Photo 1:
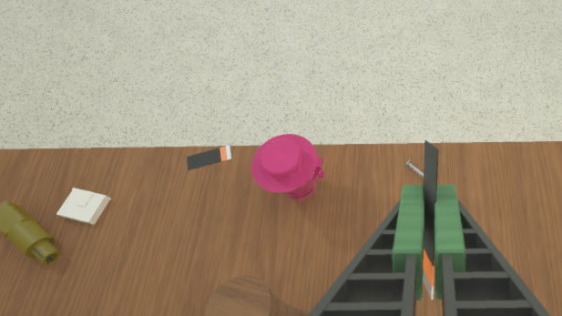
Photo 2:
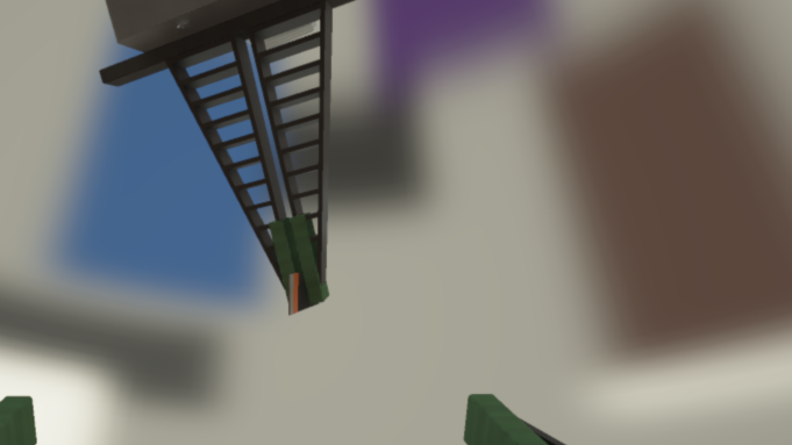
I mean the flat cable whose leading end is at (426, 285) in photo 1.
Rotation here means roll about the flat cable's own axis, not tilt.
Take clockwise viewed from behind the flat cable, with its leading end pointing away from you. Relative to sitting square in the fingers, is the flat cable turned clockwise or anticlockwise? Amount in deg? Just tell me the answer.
anticlockwise, 12.5 degrees
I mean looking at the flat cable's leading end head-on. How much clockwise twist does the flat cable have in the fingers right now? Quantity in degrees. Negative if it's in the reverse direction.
+12.5
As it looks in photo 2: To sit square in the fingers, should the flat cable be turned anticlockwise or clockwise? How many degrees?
anticlockwise, 12.5 degrees
